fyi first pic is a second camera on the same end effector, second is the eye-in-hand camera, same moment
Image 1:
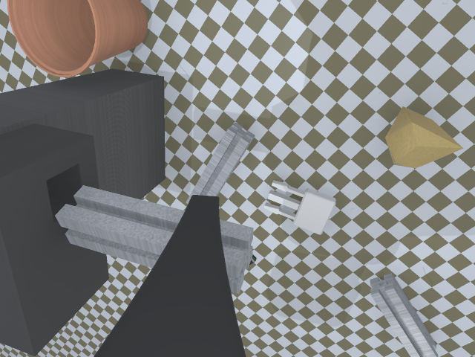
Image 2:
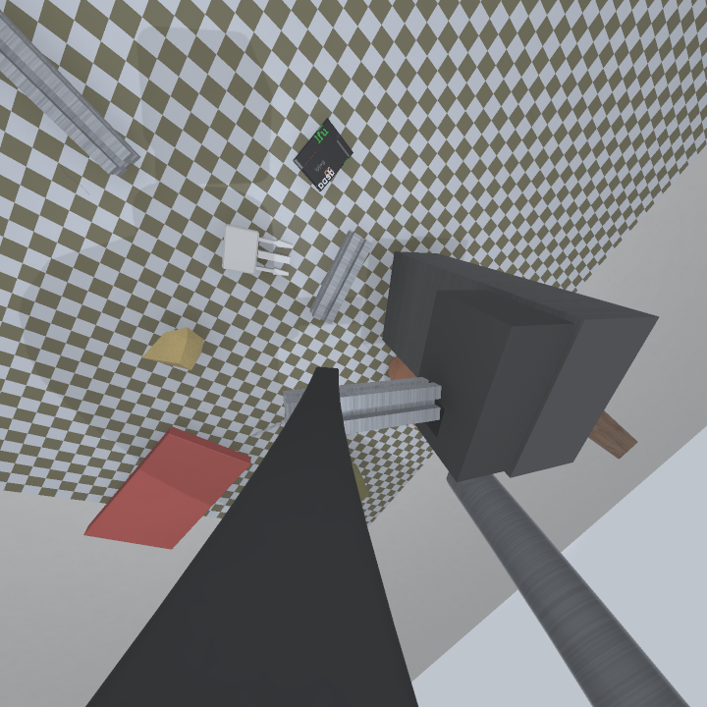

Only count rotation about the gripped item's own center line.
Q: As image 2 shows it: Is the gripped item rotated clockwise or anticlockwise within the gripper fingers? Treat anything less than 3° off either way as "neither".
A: anticlockwise
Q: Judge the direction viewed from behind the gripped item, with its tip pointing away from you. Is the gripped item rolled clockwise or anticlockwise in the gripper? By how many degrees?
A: anticlockwise, 17°
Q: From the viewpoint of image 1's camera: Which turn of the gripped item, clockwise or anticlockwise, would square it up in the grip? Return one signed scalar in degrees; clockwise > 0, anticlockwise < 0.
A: 17
